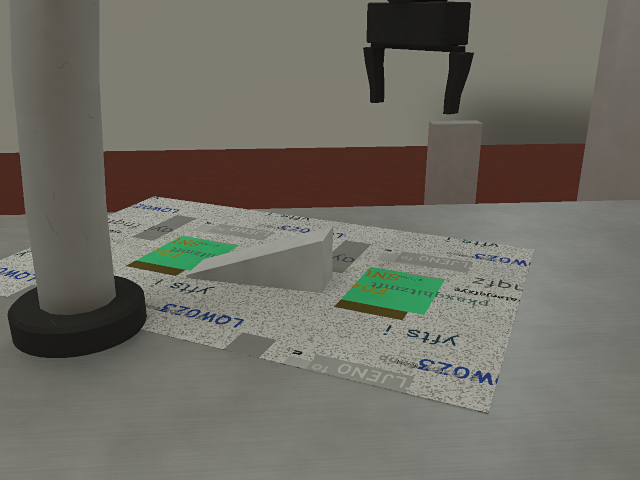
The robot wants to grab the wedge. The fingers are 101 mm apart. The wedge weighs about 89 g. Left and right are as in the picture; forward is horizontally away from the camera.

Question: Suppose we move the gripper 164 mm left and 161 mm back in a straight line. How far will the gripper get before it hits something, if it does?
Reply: All the way
